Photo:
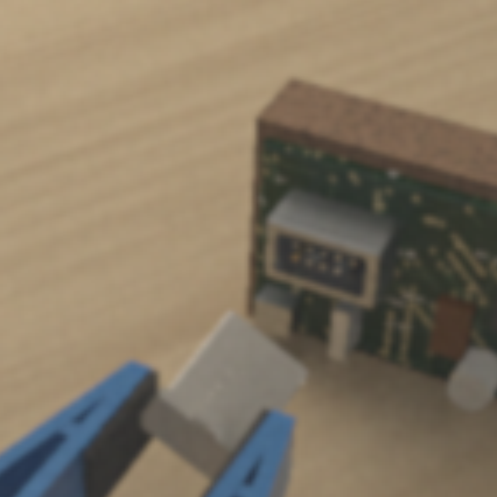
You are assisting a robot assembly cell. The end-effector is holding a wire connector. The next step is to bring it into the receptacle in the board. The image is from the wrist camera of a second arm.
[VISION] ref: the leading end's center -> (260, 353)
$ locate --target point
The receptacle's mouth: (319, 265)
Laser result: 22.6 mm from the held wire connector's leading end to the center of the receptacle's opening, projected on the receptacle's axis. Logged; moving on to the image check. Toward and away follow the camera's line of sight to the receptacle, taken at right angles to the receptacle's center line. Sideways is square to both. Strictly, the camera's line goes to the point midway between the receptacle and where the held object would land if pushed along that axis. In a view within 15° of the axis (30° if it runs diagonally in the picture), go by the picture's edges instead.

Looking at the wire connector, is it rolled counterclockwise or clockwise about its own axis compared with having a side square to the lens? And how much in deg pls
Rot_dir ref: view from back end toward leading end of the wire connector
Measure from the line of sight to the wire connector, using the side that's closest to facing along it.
Clockwise, 3°
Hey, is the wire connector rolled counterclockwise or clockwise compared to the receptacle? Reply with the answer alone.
Clockwise
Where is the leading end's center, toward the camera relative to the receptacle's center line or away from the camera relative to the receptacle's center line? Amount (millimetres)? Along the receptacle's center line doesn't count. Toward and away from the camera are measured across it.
Away, 1.5 mm
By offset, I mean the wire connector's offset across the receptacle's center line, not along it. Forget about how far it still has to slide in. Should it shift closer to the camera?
Yes
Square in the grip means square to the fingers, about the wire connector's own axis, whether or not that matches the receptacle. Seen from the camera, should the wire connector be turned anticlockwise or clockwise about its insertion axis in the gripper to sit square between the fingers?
Anticlockwise
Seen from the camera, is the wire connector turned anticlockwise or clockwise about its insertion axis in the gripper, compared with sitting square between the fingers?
Clockwise
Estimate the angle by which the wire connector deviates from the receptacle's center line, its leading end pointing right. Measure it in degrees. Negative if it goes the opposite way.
0
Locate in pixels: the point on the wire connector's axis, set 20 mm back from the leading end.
(201, 432)
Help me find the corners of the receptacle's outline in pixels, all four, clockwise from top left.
(275, 230), (368, 259), (363, 299), (273, 271)
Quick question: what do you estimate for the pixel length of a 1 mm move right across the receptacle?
6.2
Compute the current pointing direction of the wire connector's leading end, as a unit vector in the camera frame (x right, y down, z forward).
[0.45, -0.64, 0.62]
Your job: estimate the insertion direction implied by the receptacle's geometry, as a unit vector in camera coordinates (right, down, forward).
[0.46, -0.63, 0.62]
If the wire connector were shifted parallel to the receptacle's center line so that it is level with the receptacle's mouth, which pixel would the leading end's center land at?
(319, 273)
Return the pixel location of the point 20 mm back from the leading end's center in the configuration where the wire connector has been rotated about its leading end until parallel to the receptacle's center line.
(201, 432)
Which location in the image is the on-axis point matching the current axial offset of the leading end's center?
(260, 344)
